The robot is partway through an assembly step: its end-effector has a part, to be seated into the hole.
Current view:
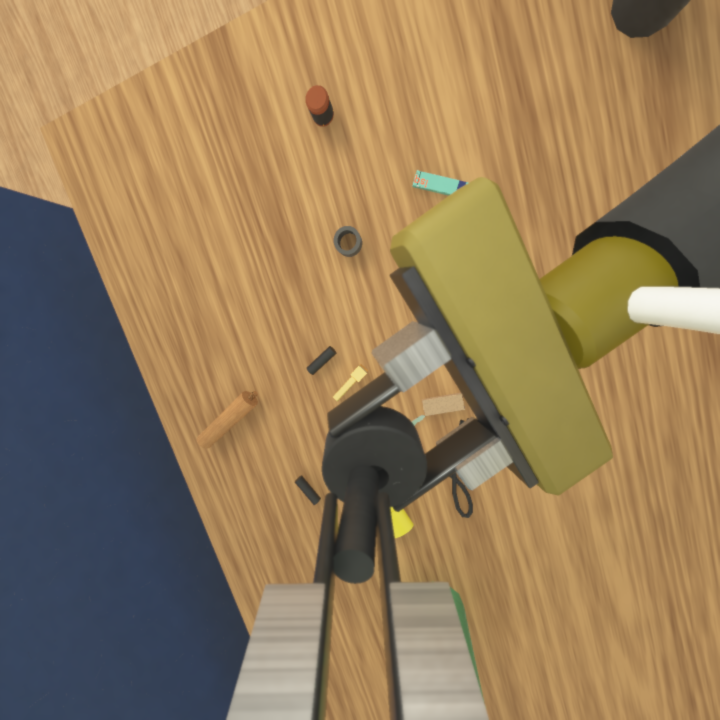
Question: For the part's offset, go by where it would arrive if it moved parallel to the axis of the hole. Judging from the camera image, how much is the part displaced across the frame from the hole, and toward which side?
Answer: 3.9 mm toward the left

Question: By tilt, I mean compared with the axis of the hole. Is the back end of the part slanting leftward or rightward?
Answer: It slants leftward.

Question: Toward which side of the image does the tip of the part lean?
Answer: Right

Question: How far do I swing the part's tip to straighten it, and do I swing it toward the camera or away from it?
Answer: 6.5°, toward the camera

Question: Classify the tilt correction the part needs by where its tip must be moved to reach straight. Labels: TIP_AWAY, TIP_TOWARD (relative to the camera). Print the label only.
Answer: TIP_TOWARD

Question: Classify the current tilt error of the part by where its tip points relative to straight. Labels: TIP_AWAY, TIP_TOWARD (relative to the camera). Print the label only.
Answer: TIP_AWAY

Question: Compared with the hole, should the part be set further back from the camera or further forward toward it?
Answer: Further back

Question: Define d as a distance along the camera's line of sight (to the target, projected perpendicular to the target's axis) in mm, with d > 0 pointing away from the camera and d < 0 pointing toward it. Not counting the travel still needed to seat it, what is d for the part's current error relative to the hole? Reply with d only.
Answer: -2.0
